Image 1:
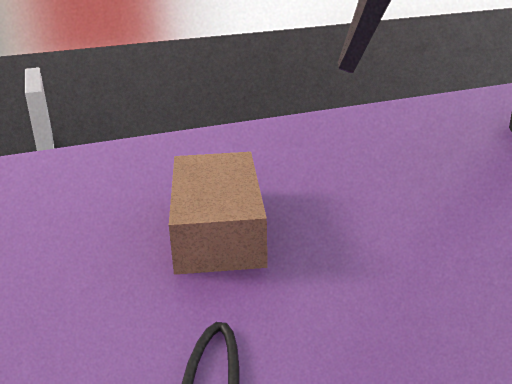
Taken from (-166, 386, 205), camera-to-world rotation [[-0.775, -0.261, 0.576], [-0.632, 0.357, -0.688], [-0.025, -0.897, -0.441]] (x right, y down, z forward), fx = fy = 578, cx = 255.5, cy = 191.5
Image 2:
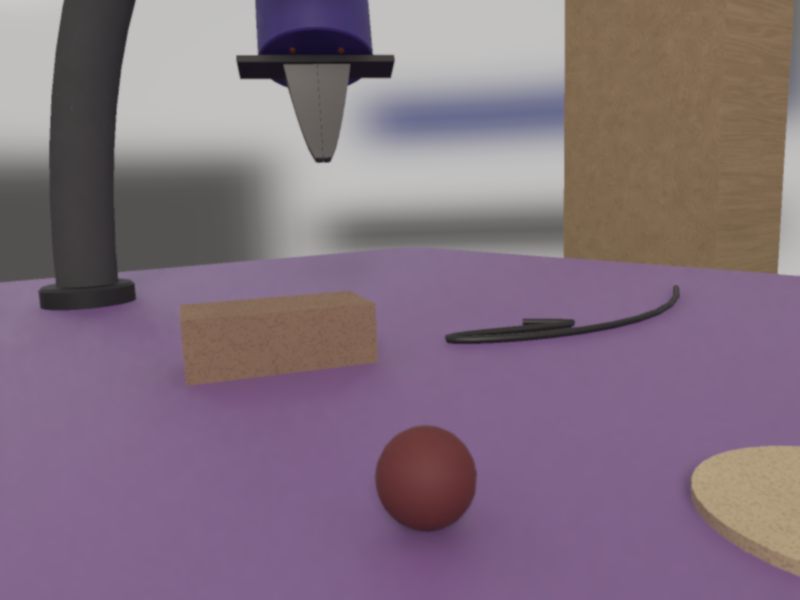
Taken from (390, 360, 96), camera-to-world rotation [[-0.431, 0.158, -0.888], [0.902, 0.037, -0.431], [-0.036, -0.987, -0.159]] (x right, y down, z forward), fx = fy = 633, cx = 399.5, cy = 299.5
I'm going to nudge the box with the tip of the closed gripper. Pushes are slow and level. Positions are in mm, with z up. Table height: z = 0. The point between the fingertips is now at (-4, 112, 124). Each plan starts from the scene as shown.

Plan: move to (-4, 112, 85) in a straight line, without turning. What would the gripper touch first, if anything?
Nothing

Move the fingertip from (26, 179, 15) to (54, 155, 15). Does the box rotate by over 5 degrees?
No.

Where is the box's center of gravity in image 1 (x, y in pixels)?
(216, 206)
